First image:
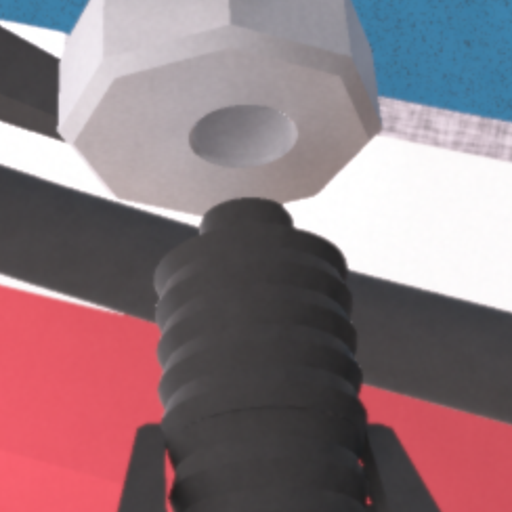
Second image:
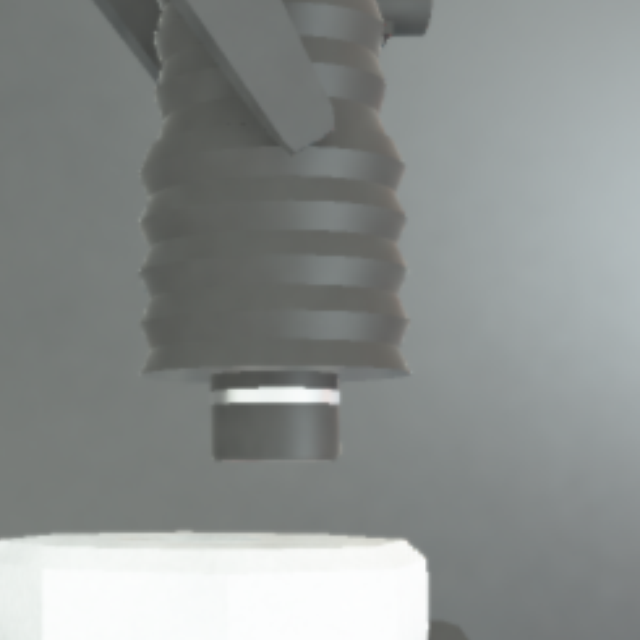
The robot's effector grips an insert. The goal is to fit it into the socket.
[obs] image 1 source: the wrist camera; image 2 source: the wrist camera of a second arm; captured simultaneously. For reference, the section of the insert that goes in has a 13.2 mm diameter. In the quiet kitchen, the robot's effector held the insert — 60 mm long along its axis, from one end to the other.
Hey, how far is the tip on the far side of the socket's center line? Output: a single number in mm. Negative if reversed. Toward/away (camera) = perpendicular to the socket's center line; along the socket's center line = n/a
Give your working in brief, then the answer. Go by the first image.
The first image: tip at [246, 221], socket at [242, 137]
The second image: tip at [275, 460], socket at [188, 538]
Let g be the gap along the axis, d the offset away from the first image's camera, and s the offset to the right in the first image
s ≈ -0.4 mm
In the first image it looks 11.6 mm out along the axis: 0.82 g + 0.58 d = 11.6
In the second image it looks 8.9 mm across the axis (right is positive): 0.98 d - 0.19 s = 8.9
Solving: g = 7.8 mm, d = 9.0 mm
Answer: +9.0
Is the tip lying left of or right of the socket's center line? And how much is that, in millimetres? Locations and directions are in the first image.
left, 0.4 mm
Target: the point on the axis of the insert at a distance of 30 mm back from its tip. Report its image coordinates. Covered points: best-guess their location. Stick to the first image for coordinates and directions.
[263, 427]
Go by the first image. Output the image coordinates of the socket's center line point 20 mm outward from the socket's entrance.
[251, 265]
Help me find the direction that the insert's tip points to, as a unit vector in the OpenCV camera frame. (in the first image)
[-0.02, -0.82, 0.57]
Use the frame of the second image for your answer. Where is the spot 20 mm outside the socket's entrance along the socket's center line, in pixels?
[186, 342]
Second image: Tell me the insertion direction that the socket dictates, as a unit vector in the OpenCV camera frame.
[0.00, 0.99, -0.11]
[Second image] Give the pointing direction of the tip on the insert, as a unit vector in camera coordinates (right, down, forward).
[0.00, 0.99, -0.12]
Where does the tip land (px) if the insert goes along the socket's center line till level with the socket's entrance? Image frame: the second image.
[276, 538]
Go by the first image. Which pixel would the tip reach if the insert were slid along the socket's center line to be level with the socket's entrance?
[242, 174]
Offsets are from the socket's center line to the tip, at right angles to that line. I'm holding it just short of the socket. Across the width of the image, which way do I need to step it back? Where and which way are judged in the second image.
To the left.
